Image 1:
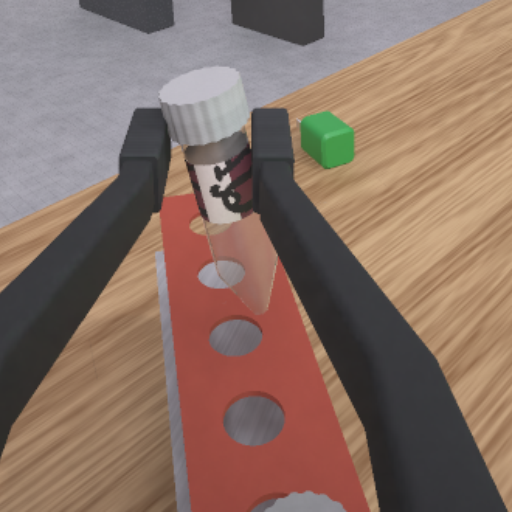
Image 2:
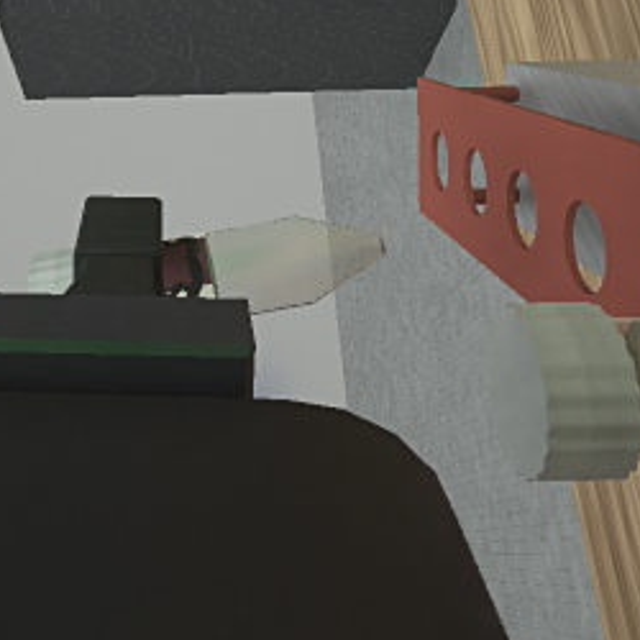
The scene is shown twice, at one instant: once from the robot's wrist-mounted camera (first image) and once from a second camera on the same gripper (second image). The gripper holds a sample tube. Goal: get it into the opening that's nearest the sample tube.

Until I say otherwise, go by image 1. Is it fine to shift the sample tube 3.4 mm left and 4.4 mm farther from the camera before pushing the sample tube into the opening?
No. Swing the sample tube's tail end 10 deg right, pivoting on its leading end. Then make that move, and guide it straight in.
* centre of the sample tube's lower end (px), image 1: (260,309)
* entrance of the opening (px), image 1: (253,417)
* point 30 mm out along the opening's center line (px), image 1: (248,326)
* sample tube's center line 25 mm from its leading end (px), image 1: (237,226)
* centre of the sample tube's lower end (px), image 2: (382,244)
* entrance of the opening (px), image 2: (583,246)
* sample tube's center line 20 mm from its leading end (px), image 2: (275,264)
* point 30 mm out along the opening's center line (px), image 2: (423,250)
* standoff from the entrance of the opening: 38.8 mm
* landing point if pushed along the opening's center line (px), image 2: (595,239)
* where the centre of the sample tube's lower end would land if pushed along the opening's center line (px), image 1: (266,430)
